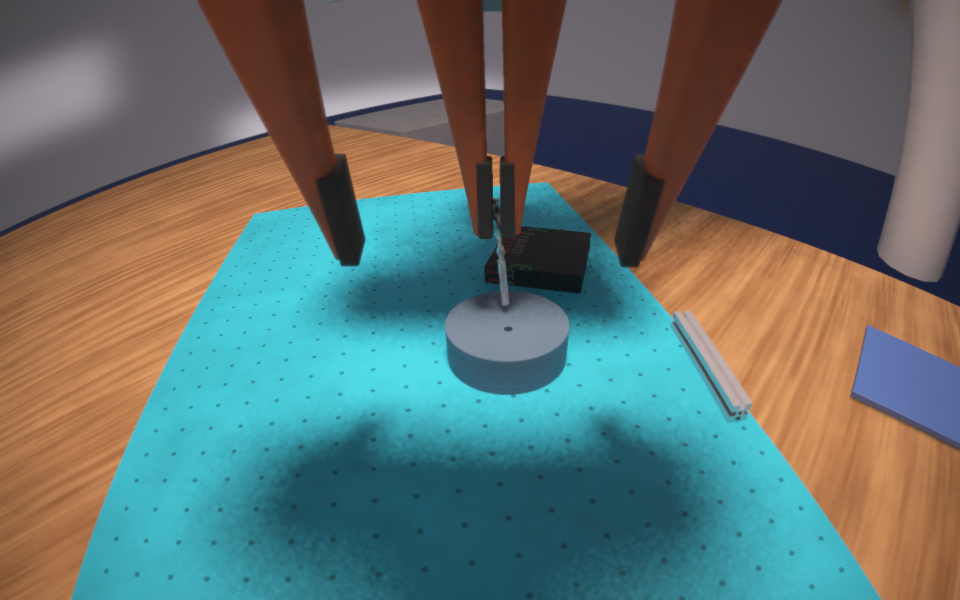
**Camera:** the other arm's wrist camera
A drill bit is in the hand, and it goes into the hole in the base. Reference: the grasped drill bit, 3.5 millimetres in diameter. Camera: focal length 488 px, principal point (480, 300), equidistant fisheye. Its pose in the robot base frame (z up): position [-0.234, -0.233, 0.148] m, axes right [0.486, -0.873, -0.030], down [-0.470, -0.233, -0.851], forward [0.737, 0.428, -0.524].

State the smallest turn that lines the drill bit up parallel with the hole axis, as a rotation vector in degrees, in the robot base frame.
[4, 2, 0]
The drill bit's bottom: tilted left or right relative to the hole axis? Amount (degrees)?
4° right
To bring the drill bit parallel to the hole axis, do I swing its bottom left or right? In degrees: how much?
4° left
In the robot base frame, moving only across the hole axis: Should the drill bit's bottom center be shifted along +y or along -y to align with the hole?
-y
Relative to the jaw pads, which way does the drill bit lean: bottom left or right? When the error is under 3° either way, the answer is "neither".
Right
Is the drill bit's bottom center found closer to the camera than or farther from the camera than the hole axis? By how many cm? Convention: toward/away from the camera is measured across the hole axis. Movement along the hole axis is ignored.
1.4 cm farther
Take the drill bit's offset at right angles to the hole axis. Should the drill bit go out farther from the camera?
No
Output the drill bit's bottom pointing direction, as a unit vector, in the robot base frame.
[0.03, -0.07, -1.00]
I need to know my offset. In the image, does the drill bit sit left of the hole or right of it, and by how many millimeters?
Left of it, 1 mm
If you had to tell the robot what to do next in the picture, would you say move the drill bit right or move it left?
I'd say move it right.
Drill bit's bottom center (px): (505, 304)
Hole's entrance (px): (508, 328)
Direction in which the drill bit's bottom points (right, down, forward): [0.11, 0.85, 0.52]
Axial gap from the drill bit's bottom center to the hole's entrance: 0.4 cm
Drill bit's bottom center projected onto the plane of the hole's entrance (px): (505, 312)
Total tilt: 4°
